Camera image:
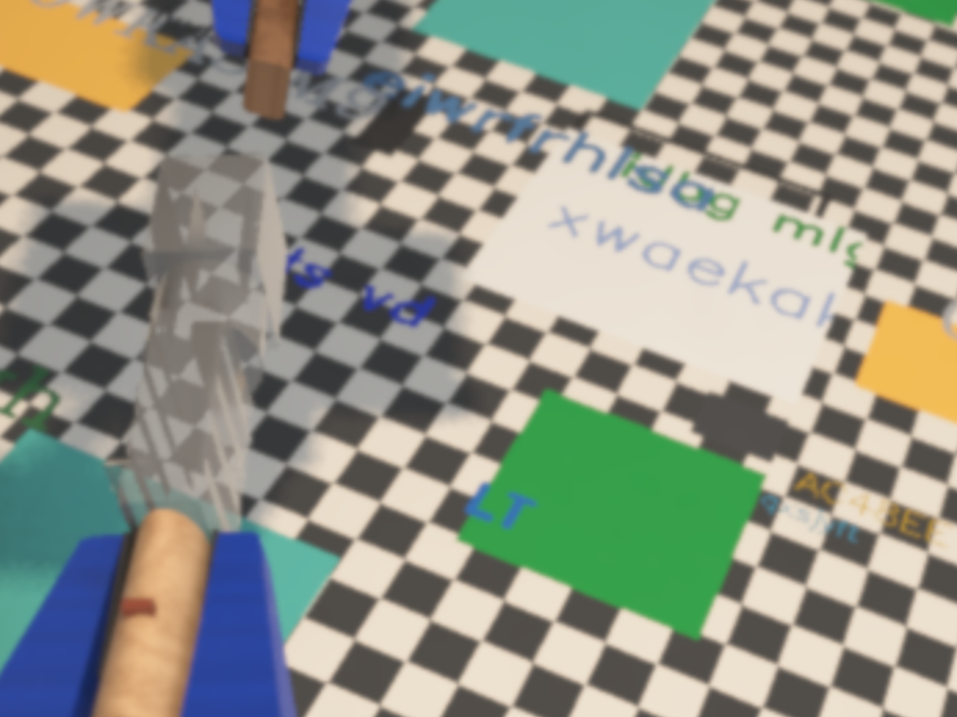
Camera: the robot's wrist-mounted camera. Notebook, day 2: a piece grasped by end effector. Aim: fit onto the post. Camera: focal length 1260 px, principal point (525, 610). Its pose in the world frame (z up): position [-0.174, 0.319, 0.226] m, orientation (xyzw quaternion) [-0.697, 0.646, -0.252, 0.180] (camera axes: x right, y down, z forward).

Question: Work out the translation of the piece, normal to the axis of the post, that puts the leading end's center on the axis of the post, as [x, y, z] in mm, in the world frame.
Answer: [0.2, -3.4, 3.2]
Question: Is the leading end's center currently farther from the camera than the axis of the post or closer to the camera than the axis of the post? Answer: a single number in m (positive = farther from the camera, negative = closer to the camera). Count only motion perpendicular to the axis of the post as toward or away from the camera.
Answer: 0.0037
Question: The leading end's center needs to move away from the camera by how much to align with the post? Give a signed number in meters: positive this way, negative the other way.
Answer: -0.0037
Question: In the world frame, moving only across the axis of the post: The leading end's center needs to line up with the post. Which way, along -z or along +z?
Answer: +z
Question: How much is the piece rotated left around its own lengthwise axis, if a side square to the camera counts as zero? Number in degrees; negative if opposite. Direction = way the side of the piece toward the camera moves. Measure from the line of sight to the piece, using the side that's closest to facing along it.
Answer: 19
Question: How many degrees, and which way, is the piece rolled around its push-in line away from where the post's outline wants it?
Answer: 18° counterclockwise.
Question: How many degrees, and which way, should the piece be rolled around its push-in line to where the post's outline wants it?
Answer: 18° clockwise.
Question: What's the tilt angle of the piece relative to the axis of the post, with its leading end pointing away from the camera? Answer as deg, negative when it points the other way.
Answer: 1
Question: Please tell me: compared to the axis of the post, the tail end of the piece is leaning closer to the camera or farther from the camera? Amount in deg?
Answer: 1° closer
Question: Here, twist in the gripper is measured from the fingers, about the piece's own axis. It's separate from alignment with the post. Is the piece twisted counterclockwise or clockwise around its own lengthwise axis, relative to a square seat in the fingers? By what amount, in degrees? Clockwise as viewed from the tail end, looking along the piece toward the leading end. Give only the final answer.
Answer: 0°
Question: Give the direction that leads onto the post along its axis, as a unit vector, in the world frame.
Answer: [1.00, 0.08, 0.02]
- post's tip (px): (266, 90)
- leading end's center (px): (226, 207)
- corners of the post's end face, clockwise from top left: (248, 57), (292, 68), (283, 121), (241, 111)
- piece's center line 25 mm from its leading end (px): (205, 351)
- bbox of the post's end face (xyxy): [241, 57, 292, 121]
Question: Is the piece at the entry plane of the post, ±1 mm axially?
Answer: no
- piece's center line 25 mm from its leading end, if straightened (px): (205, 354)
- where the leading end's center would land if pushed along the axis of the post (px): (240, 109)
